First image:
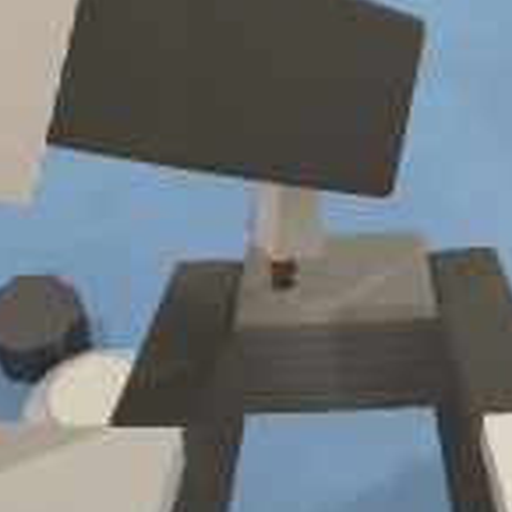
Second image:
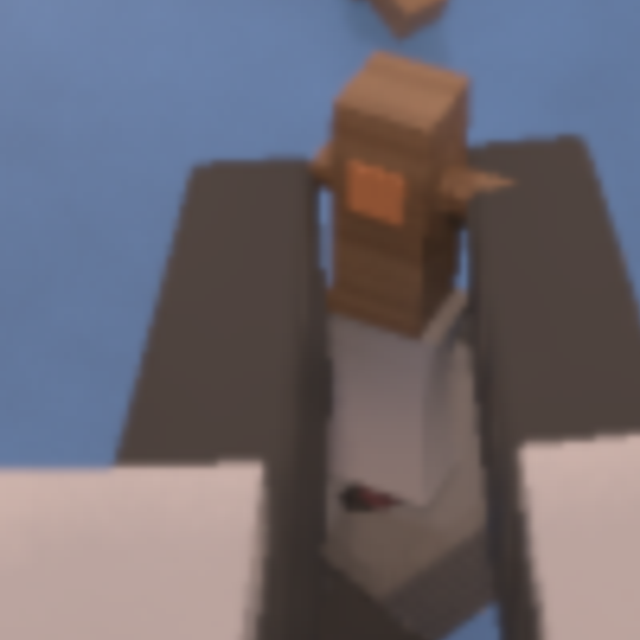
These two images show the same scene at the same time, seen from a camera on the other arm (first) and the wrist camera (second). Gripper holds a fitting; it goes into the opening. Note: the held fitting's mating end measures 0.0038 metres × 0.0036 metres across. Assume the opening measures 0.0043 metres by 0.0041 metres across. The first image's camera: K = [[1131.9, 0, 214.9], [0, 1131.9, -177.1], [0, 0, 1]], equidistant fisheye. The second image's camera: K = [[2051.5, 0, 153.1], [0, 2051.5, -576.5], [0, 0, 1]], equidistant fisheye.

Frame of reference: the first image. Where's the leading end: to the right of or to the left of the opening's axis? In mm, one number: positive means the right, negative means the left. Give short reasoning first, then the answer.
Leading end at (281, 274), opening at (281, 284)
Gap along the axis ≈ 3.1 mm
Pushed straight in, it lands at (282, 294)
Its miss has a component of 0.1 px to the right
Scale that way ≈ 7.16 px/mm
Offset = 0.1 / 7.16 = 0.0 mm
Answer: 0.0

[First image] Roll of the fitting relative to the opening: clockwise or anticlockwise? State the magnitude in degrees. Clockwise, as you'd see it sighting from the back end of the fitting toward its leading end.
Hard to tell from this view: somewhere between 3° clockwise and 40° anticlockwise. A closer look or another angle would help.

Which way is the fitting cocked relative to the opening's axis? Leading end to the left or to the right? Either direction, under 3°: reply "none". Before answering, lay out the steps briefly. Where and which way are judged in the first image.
Leading end at (281, 274)
10 mm back along its center line: (285, 209)
If it were straight, that would be at (277, 209)
The difference has a component of 8.0 px to the right
At about 7.4 px/mm, that's 8.0 / 7.4 = 1.1 mm
Its back end leans asin(1.1 / 10) = 6° that way, so its leading end points to the left
Answer: left

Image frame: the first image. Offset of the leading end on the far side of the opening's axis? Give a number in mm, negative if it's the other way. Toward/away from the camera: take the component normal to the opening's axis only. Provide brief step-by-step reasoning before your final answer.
The first image: leading end at (281, 274), opening at (281, 284)
The second image: leading end at (383, 496), opening at (360, 497)
Let g be the gap along the axis, d the offset away from the first image's camera, and s the offset to the right in the first image
s ≈ 0.0 mm
In the first image it looks 1.3 mm out along the axis: 0.9 g + 0.43 d = 1.3
In the second image it looks 2.1 mm across the axis (right is positive): -0.64 d + 0.77 s = 2.1
Solving: g = 3.0 mm, d = -3.3 mm
Answer: -3.3
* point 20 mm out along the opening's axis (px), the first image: (274, 153)
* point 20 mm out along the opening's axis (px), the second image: (347, 361)
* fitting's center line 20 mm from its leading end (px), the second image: (391, 346)
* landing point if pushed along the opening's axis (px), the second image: (385, 515)

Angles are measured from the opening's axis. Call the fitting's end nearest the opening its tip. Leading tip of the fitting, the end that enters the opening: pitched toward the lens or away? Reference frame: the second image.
Toward the lens

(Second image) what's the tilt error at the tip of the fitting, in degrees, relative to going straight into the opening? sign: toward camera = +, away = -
+4°
